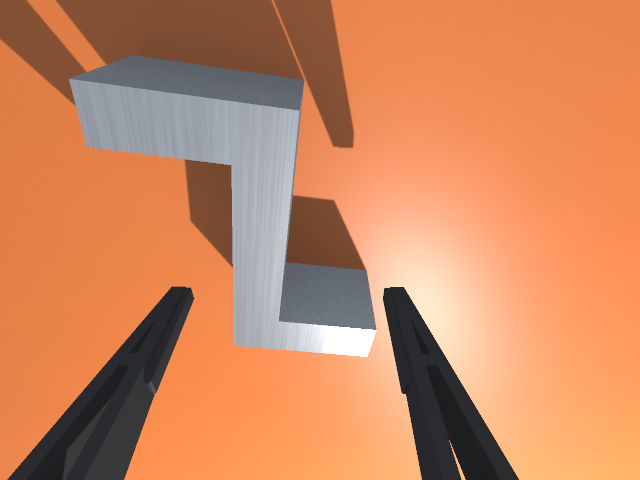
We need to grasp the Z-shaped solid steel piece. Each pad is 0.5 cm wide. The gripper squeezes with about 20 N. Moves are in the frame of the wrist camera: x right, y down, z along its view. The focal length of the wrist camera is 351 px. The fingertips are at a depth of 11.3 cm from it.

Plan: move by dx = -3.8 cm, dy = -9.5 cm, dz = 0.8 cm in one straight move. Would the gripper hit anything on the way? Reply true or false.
true

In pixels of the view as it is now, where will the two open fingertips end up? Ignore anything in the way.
(90, 13) and (268, 13)

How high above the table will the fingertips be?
-2.8 cm

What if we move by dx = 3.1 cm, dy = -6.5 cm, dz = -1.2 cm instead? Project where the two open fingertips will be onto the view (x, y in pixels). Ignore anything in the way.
(284, 72) and (497, 73)
